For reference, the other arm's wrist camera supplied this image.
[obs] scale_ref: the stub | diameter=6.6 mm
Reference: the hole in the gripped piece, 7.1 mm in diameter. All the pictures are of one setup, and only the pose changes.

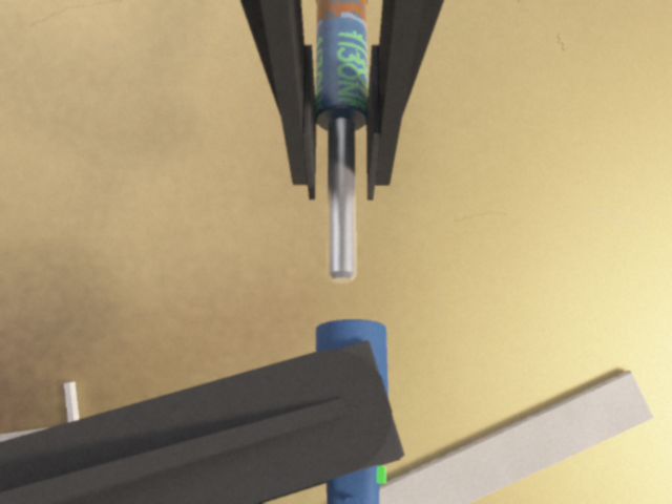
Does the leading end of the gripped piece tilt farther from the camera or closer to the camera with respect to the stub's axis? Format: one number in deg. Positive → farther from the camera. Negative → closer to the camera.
0
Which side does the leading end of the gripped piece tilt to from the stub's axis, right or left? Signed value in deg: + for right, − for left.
0
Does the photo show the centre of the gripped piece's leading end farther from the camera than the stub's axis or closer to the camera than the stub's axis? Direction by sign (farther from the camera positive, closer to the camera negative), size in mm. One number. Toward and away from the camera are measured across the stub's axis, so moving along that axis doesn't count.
-2.4
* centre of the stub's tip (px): (341,280)
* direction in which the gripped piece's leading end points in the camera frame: [0.00, -0.94, 0.34]
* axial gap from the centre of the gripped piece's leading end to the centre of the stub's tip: 11.1 mm

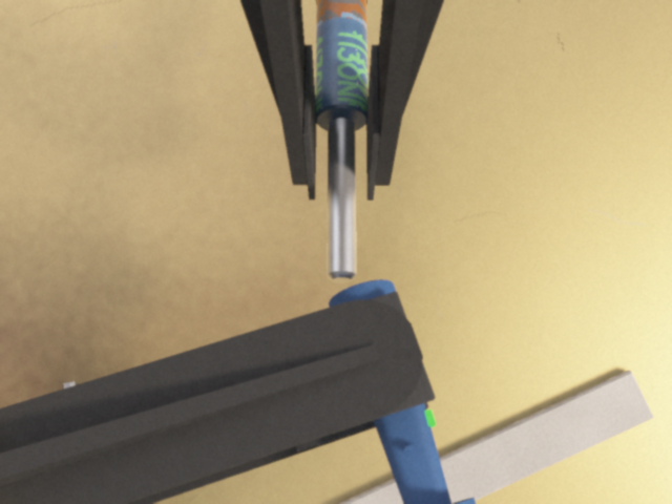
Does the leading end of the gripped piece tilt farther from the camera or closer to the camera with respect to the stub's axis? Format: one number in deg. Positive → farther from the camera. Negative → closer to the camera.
+2
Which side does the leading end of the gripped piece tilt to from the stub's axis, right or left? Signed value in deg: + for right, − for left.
-16
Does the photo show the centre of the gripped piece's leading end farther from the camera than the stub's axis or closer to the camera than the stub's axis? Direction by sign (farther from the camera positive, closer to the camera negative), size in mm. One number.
-0.2
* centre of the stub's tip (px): (341,280)
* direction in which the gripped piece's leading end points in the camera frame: [-0.28, -0.89, 0.37]
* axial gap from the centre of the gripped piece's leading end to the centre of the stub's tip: 3.1 mm

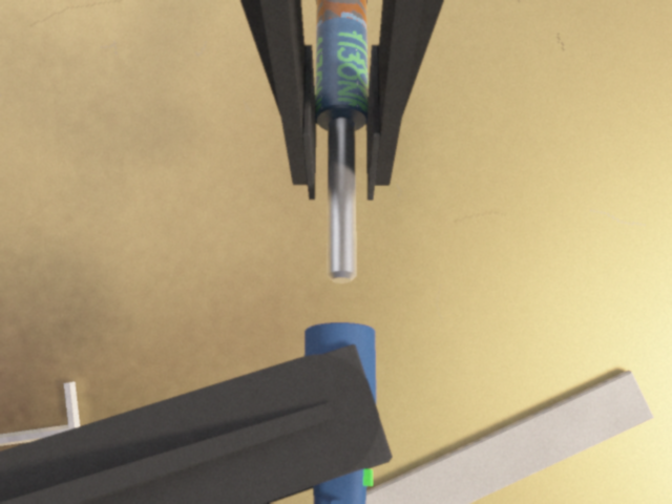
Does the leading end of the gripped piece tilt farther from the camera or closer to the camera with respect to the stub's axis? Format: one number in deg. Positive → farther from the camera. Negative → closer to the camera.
0
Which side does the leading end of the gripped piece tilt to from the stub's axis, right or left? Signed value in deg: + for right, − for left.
0
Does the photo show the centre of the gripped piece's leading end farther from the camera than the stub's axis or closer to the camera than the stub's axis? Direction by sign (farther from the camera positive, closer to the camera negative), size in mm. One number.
-1.7
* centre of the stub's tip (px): (341,280)
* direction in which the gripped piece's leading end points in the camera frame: [0.00, -0.94, 0.33]
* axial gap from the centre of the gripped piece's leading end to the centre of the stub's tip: 11.5 mm

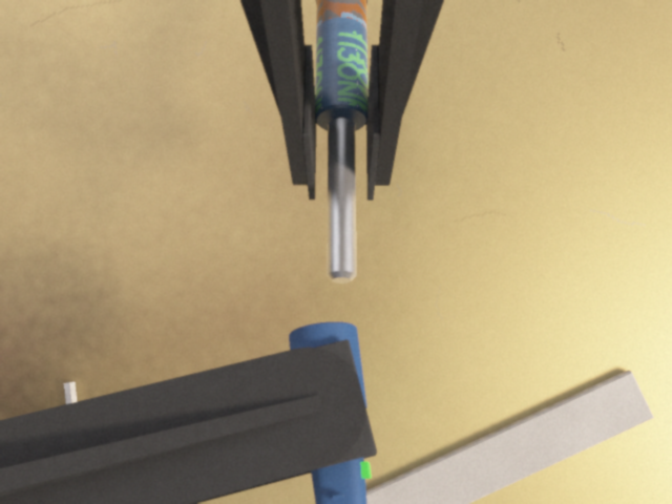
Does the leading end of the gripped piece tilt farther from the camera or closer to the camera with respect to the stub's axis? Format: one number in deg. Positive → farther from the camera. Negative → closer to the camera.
+2
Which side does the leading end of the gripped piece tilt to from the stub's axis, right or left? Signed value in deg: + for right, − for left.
-7
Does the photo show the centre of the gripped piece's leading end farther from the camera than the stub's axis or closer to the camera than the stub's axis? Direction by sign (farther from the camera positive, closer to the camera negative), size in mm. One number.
+1.7
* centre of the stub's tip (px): (341,280)
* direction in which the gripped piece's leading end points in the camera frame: [-0.11, -0.92, 0.37]
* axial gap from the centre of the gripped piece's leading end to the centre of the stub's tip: 11.0 mm

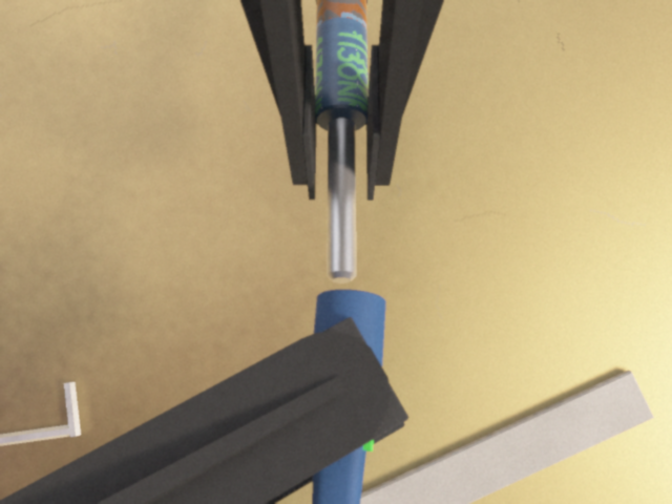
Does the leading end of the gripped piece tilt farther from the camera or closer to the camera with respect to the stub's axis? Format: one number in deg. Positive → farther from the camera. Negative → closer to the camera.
0
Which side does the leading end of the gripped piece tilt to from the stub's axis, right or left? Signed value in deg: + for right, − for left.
+4
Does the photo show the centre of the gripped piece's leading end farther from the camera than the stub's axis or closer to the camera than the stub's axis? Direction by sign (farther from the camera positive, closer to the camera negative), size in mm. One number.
-1.8
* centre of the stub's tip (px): (341,280)
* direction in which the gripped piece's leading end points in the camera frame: [0.08, -0.94, 0.33]
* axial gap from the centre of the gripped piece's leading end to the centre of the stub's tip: 4.6 mm

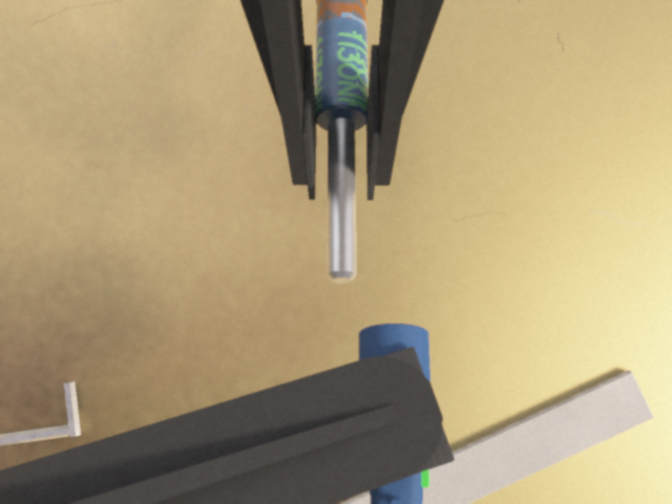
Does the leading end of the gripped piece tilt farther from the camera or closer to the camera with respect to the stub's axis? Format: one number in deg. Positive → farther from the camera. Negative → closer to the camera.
+3
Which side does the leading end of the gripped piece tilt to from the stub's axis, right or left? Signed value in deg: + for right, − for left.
+1
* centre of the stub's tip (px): (341,280)
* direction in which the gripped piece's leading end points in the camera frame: [0.02, -0.92, 0.38]
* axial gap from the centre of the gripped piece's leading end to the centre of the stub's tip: 11.7 mm

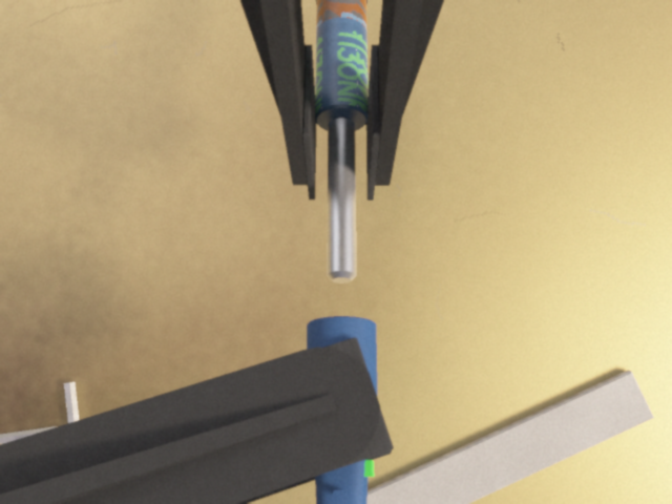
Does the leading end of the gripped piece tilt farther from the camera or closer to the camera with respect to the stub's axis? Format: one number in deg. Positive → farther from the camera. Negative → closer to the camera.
0
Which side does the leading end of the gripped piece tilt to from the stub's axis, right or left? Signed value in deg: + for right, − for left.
0
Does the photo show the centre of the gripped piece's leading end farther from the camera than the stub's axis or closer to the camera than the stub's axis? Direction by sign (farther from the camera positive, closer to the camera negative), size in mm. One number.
0.0
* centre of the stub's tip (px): (341,280)
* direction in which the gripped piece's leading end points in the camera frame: [0.00, -0.94, 0.33]
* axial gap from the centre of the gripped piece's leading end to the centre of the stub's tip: 9.8 mm

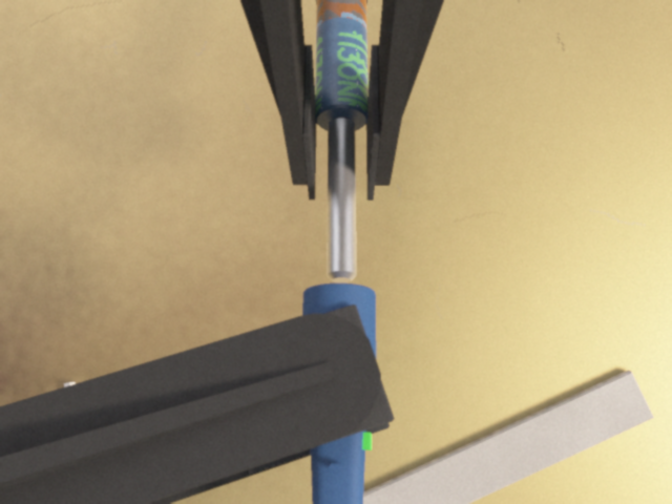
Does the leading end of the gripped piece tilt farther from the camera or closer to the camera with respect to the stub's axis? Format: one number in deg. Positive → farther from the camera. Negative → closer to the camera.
-1
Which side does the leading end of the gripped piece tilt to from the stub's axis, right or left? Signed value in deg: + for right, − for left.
0
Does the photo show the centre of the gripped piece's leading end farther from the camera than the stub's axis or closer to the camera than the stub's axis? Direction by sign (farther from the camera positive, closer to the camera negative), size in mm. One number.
-8.1
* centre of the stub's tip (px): (341,280)
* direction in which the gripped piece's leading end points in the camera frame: [0.01, -0.95, 0.32]
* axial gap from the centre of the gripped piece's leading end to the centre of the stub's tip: 5.1 mm
